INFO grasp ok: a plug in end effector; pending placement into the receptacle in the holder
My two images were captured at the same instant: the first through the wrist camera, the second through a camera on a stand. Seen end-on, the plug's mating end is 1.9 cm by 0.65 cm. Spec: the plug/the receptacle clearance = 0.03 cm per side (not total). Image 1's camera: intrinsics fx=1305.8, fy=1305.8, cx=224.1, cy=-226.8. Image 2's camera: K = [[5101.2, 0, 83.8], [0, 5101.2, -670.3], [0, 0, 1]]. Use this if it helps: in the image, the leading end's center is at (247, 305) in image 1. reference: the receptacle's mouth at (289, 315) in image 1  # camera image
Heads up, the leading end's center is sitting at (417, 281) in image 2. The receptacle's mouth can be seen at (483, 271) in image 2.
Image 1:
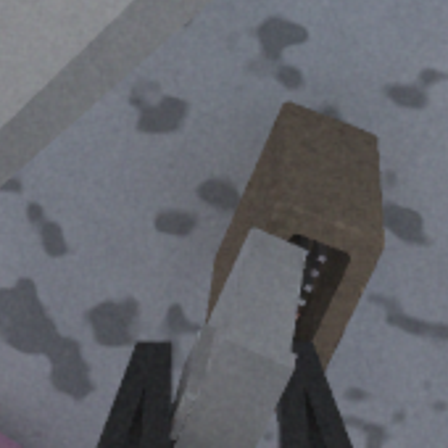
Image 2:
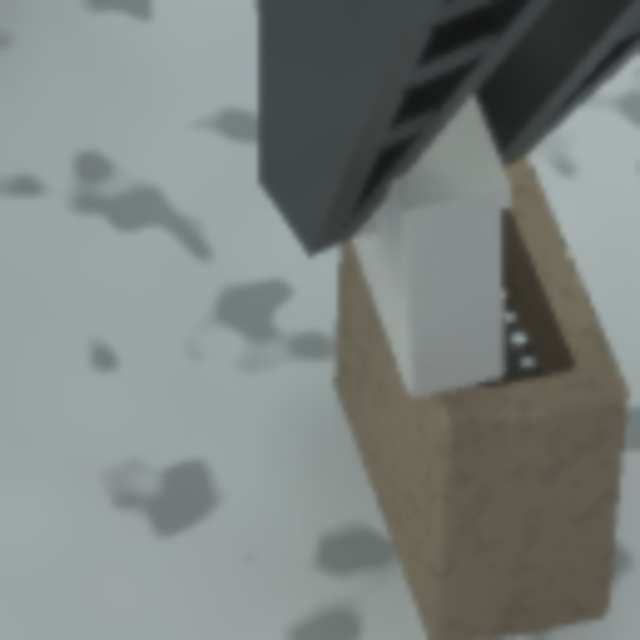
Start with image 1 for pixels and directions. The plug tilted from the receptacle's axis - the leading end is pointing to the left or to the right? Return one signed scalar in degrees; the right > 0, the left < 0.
4

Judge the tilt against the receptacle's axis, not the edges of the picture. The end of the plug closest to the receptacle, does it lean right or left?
It leans right.

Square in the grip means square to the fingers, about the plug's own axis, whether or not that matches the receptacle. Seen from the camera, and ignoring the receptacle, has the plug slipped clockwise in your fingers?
Yes

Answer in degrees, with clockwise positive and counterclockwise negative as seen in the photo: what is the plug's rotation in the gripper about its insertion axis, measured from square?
+21°

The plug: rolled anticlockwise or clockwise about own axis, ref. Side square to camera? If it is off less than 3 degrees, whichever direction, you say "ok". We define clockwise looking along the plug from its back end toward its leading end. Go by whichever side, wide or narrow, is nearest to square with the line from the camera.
clockwise

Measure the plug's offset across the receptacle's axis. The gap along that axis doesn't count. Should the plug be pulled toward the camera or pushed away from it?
pushed
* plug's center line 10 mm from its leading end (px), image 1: (234, 367)
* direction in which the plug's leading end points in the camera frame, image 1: [0.15, -0.24, 0.96]
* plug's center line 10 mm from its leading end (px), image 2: (414, 182)
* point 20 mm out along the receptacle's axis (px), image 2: (497, 59)
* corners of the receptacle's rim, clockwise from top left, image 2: (391, 177), (489, 159), (578, 370), (476, 389)
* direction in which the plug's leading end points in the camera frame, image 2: [0.06, 0.77, 0.63]
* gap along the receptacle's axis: 1 mm
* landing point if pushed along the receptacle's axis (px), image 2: (417, 287)
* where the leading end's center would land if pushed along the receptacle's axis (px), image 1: (248, 302)

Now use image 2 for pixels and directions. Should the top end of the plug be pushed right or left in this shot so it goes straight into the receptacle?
Right.

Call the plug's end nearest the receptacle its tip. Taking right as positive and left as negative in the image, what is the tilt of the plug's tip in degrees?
3°

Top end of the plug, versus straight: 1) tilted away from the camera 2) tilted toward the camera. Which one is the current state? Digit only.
2

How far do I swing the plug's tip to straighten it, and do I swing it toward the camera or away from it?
3°, toward the camera
